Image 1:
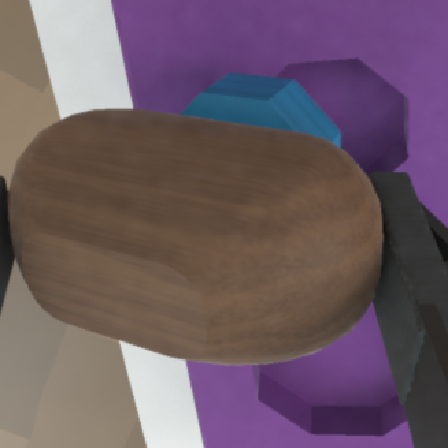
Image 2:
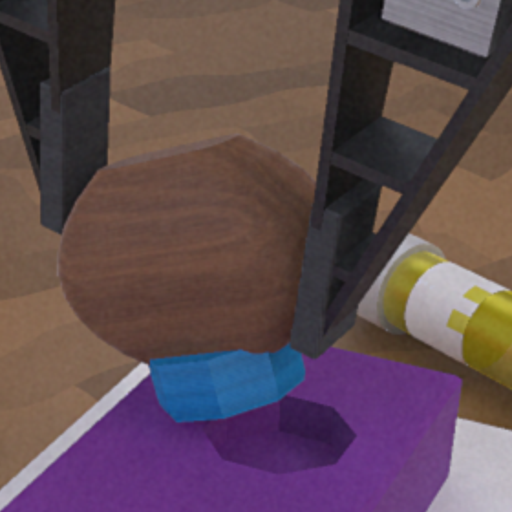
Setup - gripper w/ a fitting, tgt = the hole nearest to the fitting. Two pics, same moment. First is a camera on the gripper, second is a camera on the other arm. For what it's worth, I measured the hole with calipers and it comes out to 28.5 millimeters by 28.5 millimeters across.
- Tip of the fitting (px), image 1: x=266, y=148
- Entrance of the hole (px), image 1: x=327, y=134
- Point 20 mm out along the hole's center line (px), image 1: x=327, y=192
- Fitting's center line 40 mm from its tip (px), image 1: x=146, y=260
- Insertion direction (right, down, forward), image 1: [0.16, -0.52, 0.84]
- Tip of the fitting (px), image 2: x=233, y=395
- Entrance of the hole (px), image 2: x=279, y=432
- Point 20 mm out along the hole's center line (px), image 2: x=284, y=342
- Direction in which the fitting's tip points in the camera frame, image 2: [0.26, 0.91, 0.33]
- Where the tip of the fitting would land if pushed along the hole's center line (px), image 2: x=232, y=418
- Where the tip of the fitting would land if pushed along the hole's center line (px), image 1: x=268, y=134
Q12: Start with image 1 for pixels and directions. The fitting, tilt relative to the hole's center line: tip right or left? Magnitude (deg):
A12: Right, 20.9 deg
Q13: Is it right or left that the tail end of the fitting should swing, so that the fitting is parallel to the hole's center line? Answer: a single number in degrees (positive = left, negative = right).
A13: -20.9
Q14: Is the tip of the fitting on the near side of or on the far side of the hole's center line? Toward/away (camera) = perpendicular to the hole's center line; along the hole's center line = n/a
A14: Far side
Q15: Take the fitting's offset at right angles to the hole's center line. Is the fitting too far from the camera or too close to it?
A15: Too far from the camera, by 1 mm.
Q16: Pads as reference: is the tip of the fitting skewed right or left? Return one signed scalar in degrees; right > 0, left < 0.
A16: 30.1
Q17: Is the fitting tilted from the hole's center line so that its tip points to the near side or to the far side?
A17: Far side
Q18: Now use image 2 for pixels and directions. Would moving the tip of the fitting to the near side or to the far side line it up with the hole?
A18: Near side
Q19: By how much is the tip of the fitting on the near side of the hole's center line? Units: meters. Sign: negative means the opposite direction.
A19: -0.005
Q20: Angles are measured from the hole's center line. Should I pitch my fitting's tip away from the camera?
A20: Yes.
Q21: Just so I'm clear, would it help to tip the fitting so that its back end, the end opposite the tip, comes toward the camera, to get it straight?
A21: Yes
